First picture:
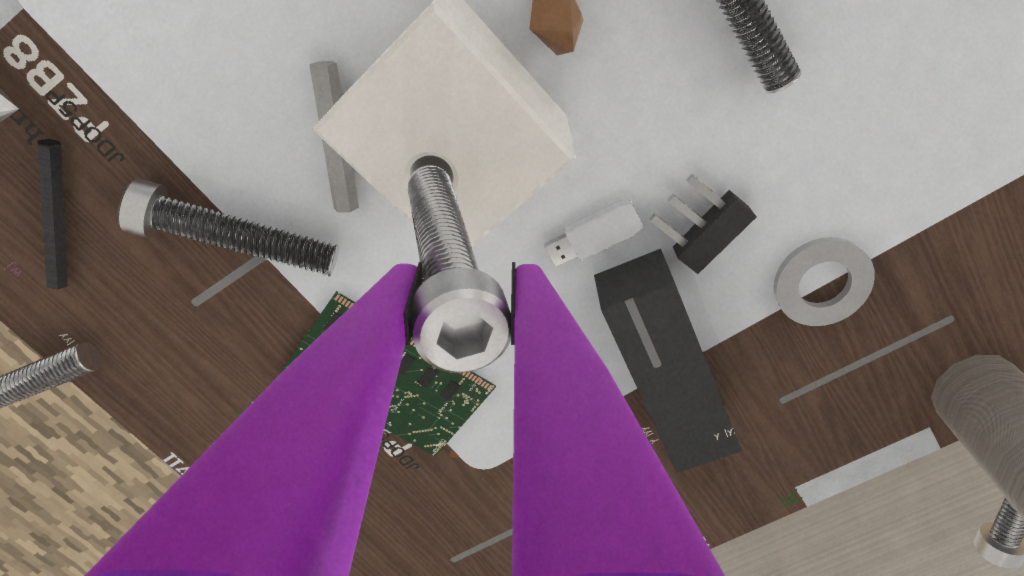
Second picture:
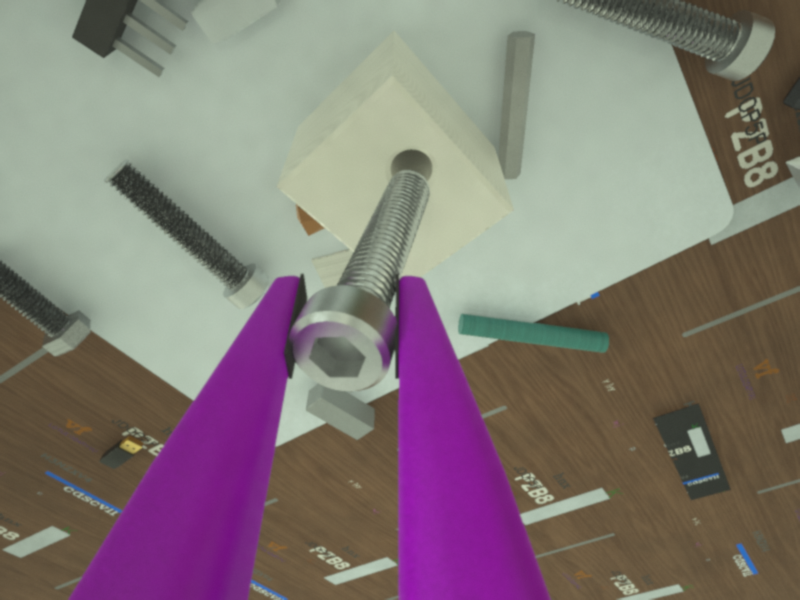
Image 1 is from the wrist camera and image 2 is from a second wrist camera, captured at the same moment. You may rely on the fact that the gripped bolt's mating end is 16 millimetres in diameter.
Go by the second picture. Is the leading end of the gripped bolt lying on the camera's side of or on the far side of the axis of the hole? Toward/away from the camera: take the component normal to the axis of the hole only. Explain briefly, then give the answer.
The second picture: tip at (409, 189), hole at (411, 171)
The first picture: tip at (429, 185), hole at (430, 178)
Let g be the gap along the axis, d the offset away from the second picture's camera, and s the offset to the right in the second picture
s ≈ -1.0 mm
In the second picture it looks 6.3 mm out along the axis: 0.44 g + 0.9 d = 6.3
In the first picture it looks 2.5 mm out along the axis: 0.35 g - 0.87 d + 0.35 s = 2.5
Solving: g = 11.5 mm, d = 1.4 mm
Final answer: Far side

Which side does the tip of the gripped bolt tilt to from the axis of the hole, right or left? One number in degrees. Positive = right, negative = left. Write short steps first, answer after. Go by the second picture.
Tip at (409, 189)
50 mm back along its center line: (378, 260)
If it were straight, that would be at (411, 270)
The difference has a component of 32.4 px left
At about 3.37 px/mm, that's 32.4 / 3.37 = 9.6 mm
Its rear end leans asin(9.6 / 50) = 11° that way, so its tip points right
Final answer: +11

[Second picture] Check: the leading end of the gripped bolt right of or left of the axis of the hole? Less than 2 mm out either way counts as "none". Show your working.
Tip at (409, 189), hole at (411, 171)
Gap along the axis ≈ 11.4 mm
Pushed straight in, it lands at (409, 174)
Its miss has a component of 2.5 px left
Scale that way ≈ 2.62 px/mm
Offset = 2.5 / 2.62 = 1.0 mm
Final answer: none

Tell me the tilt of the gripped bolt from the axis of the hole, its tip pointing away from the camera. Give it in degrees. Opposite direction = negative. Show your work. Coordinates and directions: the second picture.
Tip at (409, 189)
50 mm back along its center line: (378, 260)
If it were straight, that would be at (411, 270)
The difference has a component of 8.7 px towards the camera
At about 2.74 px/mm, that's 8.7 / 2.74 = 3.2 mm
Its rear end leans asin(3.2 / 50) = 4° that way, so its tip points away from the camera
Final answer: +4
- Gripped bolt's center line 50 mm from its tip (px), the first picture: (445, 252)
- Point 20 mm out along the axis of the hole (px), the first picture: (424, 198)
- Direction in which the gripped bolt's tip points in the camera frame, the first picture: [-0.19, -0.51, 0.84]
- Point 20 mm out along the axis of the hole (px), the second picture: (412, 197)
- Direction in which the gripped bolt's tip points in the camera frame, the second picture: [0.20, -0.58, 0.79]
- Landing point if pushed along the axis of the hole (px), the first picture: (433, 174)
